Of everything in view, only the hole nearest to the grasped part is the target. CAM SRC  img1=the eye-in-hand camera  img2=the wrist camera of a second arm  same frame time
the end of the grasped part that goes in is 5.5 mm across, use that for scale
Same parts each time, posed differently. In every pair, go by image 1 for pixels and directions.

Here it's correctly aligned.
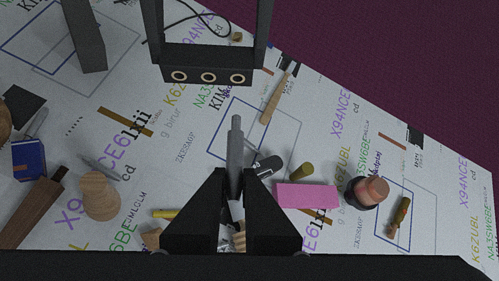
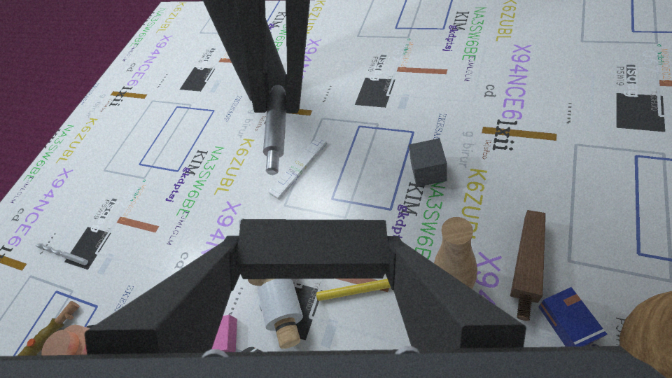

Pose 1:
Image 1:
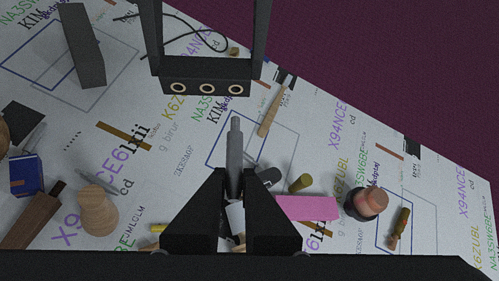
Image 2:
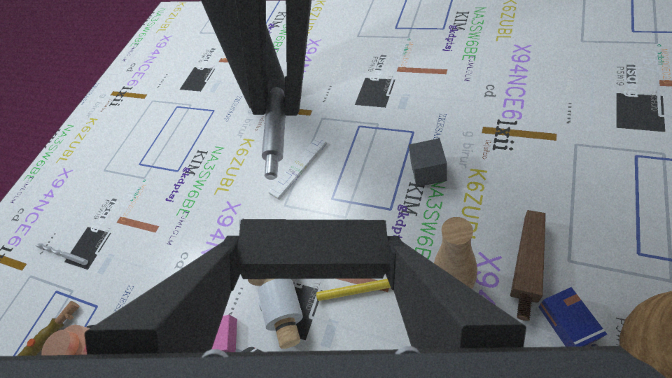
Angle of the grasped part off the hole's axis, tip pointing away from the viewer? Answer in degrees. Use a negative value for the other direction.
0
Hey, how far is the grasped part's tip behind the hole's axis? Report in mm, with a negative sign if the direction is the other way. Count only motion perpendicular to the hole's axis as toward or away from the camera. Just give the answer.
-2
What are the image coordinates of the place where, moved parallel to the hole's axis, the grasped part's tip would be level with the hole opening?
x=235, y=87
